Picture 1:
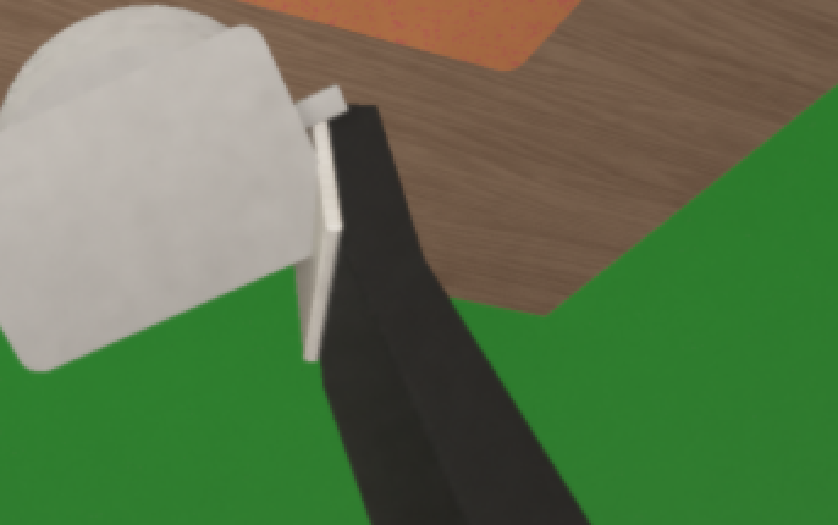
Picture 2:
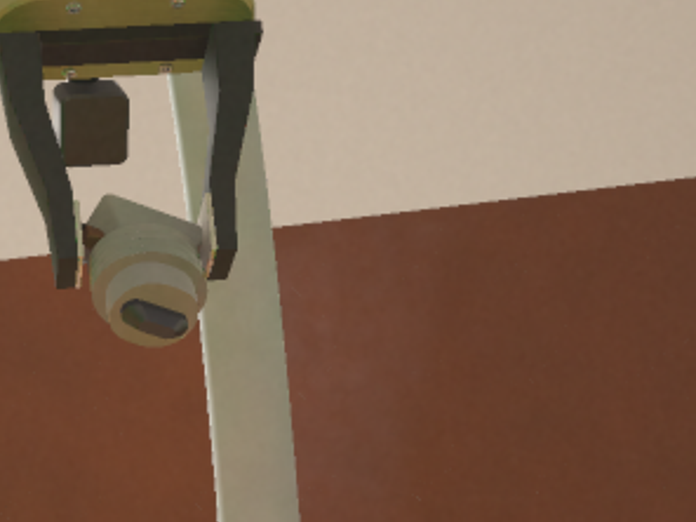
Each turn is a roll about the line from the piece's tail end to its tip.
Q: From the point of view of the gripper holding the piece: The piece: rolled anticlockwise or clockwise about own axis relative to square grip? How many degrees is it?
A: 27 degrees anticlockwise
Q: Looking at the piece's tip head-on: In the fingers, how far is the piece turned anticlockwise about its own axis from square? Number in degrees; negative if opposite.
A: -27
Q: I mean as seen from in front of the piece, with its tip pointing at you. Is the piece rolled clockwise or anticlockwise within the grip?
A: Clockwise
